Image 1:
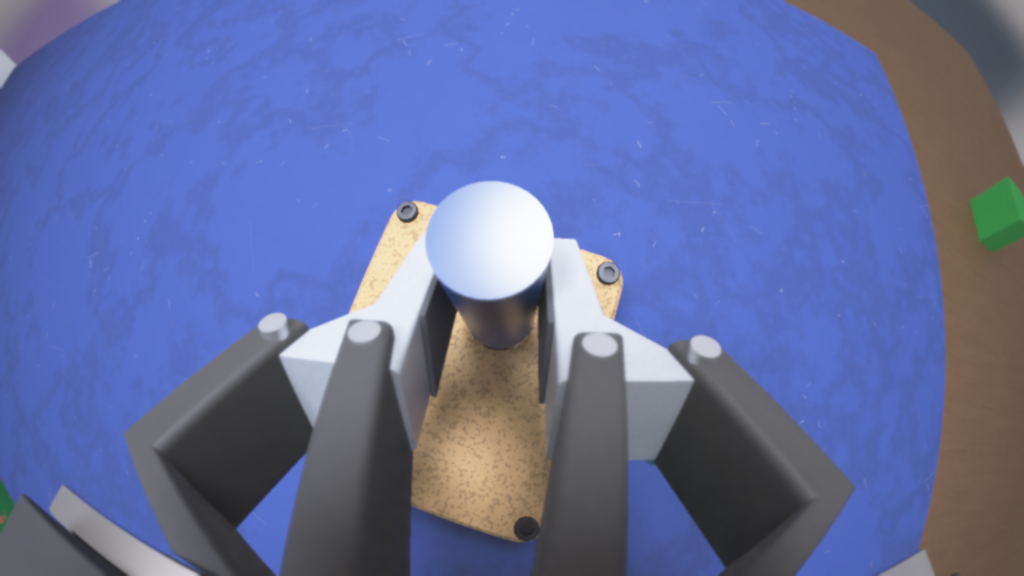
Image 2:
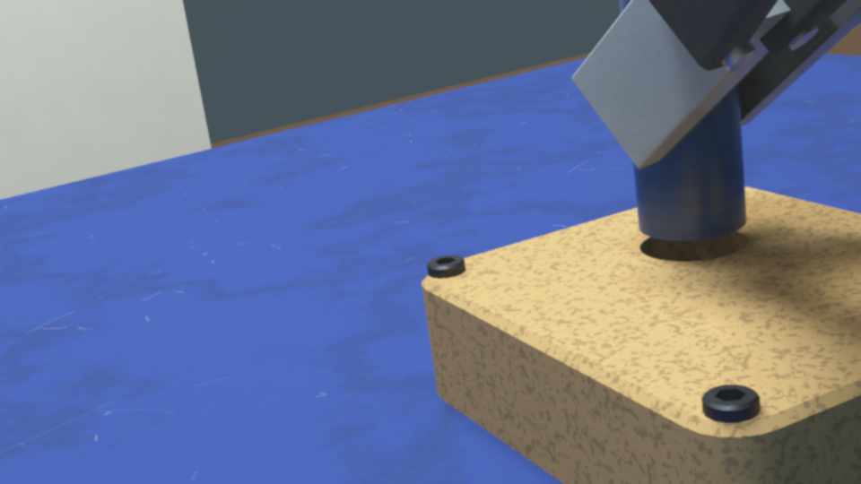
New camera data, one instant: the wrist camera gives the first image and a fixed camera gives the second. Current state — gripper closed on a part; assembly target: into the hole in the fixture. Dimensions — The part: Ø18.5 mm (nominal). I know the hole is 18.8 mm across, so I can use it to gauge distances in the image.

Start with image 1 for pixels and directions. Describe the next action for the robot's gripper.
It's lined up and straight, so guide it straight in.
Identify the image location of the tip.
x=500, y=314
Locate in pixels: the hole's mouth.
x=500, y=317
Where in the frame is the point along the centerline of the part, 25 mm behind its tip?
x=496, y=288
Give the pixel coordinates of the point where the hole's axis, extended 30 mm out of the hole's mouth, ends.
x=496, y=286
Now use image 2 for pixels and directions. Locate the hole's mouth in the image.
x=693, y=243
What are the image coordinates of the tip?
x=692, y=223
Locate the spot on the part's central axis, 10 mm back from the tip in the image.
x=688, y=168
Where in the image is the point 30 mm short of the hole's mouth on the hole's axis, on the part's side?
x=681, y=75
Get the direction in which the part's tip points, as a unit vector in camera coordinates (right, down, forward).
[0.13, 0.95, 0.29]
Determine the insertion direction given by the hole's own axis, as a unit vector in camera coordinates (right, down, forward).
[0.13, 0.95, 0.29]
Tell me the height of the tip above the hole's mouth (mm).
3.7 mm
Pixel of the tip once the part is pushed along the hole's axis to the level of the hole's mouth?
x=693, y=243
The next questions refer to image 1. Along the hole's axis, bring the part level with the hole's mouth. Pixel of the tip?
x=500, y=317
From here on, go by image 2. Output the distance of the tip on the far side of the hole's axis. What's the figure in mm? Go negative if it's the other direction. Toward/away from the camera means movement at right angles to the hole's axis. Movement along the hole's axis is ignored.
0.0
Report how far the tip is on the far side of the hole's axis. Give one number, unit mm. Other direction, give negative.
0.0
